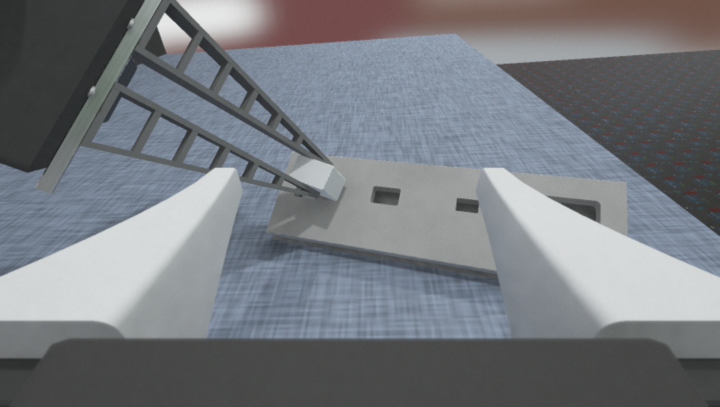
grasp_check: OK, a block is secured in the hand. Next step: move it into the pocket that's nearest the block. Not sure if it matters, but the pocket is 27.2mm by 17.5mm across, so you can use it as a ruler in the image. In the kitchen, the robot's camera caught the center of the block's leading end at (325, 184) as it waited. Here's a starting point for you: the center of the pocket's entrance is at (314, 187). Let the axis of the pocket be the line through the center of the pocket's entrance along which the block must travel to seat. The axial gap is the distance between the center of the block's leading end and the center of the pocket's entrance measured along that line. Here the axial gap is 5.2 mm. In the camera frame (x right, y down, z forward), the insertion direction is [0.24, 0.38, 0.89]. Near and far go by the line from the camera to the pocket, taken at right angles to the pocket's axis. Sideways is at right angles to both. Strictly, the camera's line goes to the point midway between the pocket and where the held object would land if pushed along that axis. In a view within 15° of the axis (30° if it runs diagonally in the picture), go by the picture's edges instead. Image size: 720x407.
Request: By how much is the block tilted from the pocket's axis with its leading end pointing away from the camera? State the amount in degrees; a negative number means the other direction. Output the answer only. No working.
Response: 4.7
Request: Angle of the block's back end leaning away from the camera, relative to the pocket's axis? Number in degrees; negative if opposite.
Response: -4.7
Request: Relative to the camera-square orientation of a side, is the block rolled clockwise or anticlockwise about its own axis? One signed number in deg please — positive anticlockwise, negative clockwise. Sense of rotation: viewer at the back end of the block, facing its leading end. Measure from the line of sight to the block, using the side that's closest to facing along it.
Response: 18.9
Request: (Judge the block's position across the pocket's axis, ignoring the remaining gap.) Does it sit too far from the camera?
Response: No.
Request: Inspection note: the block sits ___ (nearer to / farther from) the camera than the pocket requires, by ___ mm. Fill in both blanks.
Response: Nearer to, 7.5 mm
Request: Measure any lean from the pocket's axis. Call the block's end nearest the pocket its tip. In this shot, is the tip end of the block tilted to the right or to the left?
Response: It's tilted to the right.
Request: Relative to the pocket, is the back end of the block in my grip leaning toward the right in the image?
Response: No
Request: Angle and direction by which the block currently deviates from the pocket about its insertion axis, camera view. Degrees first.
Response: 12.2° clockwise
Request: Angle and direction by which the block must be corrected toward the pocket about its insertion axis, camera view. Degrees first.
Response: 12.2° counterclockwise
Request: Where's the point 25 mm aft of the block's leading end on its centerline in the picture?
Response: (310, 172)
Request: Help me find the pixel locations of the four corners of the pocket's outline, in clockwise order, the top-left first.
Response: (300, 174), (334, 177), (328, 200), (293, 196)
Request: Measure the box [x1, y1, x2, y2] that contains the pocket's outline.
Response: [293, 174, 334, 200]
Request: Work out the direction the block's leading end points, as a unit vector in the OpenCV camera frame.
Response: [0.27, 0.27, 0.93]
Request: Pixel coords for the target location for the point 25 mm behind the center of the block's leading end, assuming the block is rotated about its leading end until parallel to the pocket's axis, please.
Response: (312, 167)
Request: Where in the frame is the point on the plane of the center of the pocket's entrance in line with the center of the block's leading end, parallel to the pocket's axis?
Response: (327, 187)
